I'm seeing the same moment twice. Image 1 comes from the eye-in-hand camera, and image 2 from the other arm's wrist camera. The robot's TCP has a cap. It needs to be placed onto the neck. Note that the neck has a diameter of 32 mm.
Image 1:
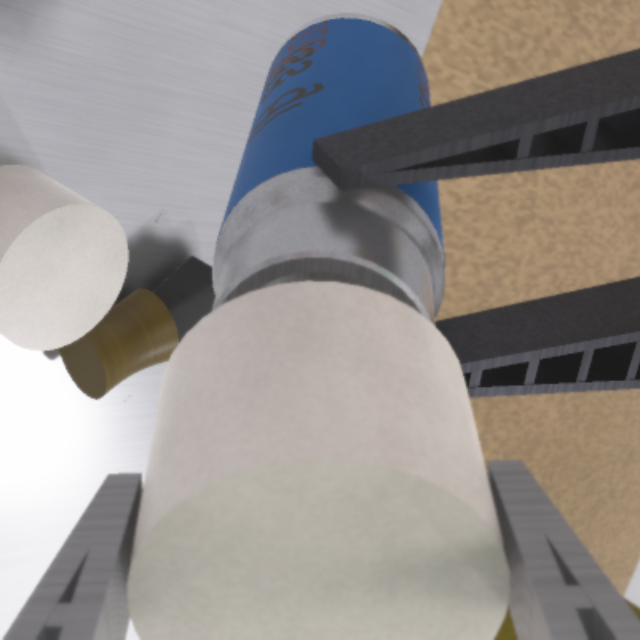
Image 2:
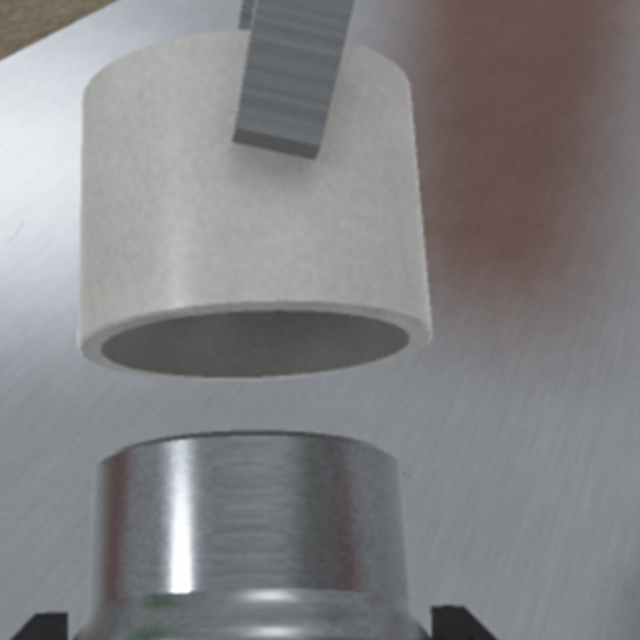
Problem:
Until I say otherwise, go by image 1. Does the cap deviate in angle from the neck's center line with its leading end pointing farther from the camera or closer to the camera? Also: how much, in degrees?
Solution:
closer, 1°
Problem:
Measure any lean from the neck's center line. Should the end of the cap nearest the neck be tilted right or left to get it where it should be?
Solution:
right
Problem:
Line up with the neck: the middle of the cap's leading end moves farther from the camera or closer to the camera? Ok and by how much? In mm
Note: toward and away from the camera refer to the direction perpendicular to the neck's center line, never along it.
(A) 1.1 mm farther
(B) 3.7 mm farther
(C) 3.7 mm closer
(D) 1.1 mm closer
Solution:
A
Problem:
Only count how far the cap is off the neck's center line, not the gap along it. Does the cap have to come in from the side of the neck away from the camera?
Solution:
No
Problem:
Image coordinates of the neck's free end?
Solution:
(320, 352)
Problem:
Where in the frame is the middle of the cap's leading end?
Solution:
(312, 406)
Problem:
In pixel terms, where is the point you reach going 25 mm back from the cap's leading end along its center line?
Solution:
(318, 567)
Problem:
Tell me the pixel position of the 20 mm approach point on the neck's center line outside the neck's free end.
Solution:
(309, 452)
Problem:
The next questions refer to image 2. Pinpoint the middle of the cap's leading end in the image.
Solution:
(255, 347)
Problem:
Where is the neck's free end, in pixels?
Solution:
(247, 466)
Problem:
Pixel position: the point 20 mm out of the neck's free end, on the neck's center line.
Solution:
(244, 286)
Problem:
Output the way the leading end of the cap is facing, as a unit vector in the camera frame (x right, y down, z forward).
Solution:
[0.03, 0.93, -0.37]
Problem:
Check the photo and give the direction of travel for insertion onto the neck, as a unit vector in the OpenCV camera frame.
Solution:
[0.02, 0.89, -0.45]
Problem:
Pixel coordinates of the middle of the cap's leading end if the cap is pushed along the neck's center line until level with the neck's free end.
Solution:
(257, 466)
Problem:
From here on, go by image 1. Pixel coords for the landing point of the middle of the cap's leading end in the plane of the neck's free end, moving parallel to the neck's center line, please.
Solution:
(319, 345)
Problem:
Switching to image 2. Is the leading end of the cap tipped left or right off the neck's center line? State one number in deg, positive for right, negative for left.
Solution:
+1
